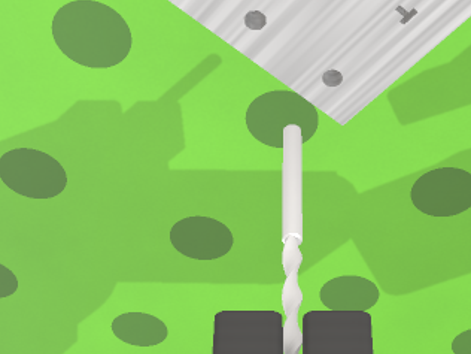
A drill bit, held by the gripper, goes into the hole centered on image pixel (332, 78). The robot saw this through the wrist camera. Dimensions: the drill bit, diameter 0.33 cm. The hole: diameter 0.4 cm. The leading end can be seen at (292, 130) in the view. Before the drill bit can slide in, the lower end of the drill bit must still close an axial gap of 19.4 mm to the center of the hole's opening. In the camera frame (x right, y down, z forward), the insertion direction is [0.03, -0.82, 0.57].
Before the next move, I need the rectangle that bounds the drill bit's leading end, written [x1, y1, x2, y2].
[283, 123, 301, 137]

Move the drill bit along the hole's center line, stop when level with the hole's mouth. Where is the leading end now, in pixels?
(295, 62)

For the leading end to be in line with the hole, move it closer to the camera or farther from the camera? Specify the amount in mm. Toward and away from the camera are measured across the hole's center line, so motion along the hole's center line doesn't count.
farther, 3.5 mm

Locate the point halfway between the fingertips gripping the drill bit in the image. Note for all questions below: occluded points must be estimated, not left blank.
(292, 338)

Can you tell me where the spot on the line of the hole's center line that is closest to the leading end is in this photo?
(331, 146)

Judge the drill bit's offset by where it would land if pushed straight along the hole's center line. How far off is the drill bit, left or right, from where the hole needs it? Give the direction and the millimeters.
7.2 mm left

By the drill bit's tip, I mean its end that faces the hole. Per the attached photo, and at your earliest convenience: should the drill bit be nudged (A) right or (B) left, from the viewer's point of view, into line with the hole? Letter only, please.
A

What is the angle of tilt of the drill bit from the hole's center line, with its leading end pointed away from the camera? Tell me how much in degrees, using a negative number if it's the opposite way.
1

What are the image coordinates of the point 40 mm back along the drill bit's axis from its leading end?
(292, 301)

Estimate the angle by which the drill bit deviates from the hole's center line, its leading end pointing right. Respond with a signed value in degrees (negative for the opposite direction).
-2

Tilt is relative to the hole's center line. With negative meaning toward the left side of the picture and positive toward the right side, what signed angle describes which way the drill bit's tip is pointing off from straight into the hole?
-2°

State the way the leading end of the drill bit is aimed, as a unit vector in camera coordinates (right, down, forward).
[0.00, -0.82, 0.57]

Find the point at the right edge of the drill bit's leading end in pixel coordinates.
(301, 130)
